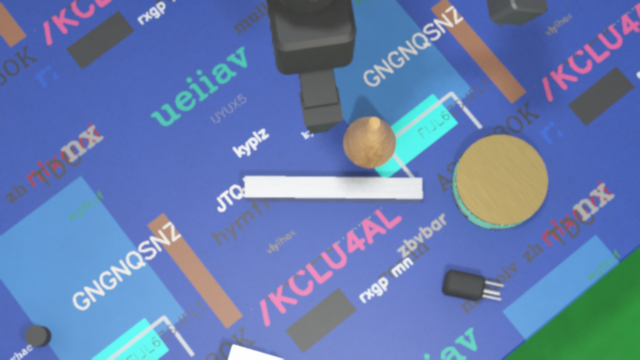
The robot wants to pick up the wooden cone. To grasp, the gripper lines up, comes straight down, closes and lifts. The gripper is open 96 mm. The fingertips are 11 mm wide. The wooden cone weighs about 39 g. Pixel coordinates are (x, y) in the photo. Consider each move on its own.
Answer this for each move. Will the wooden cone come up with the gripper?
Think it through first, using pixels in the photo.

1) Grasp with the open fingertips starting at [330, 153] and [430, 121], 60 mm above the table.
Way in: clear.
The fingers overlap it by 13 mm from their tips.
They only catch its edge, so the first finger pushes it aside.
Answer: No.

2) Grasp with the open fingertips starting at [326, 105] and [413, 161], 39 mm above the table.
Way in: clear.
The fingers overlap it by 36 mm from their tips.
Width at the pads: 29 mm
Once gripped, the pads press on it about 15° from head-on.
Weight: about 39 g
Center of mass: [371, 136], 2 mm horizontally from the middle of where it's gripped
The pads can hold that.
Answer: Yes.

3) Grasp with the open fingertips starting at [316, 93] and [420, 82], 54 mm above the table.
Way in: clear.
Between the pads: nothing. They close 22 mm to the side of it.
Answer: No.

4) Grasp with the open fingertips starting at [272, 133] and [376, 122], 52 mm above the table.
Way in: a finger hits the wooden cone at [379, 120].
Answer: No.

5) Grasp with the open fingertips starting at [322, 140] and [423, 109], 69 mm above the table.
Way in: clear.
The fingers overlap it by 6 mm from their tips.
Width at the pads: 13 mm
Once gripped, the pads press on it about 15° from head-on.
Weight: about 39 g
Center of mass: [371, 136], 0 mm horizontally from the middle of where it's gripped
The pads can hold that.
Answer: Yes.
